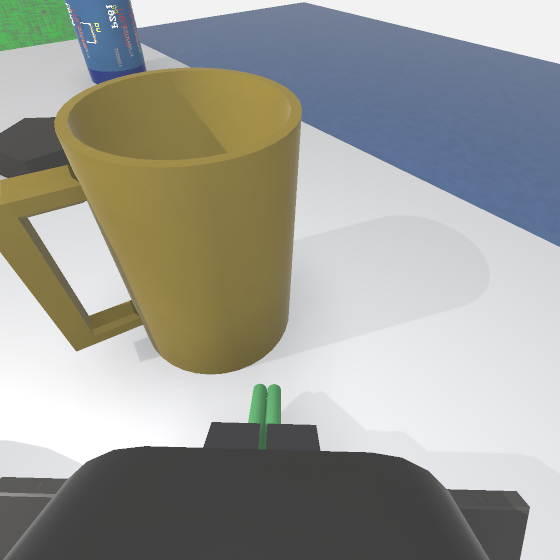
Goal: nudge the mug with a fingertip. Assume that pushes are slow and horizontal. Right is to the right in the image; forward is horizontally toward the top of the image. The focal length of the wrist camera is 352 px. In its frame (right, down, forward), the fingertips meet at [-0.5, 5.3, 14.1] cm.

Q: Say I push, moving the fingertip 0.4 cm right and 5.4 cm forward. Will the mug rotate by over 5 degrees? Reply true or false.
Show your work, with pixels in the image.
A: The push goes from [266, 411] to [276, 306].
In the image, it goes mostly up.
The center of mass is at [194, 250]. Projected to the push's height, it's at [205, 302].
The push's line passes right of the center of mass.
Pushing up, right of the center of mass, turns it counterclockwise.
Answer: true
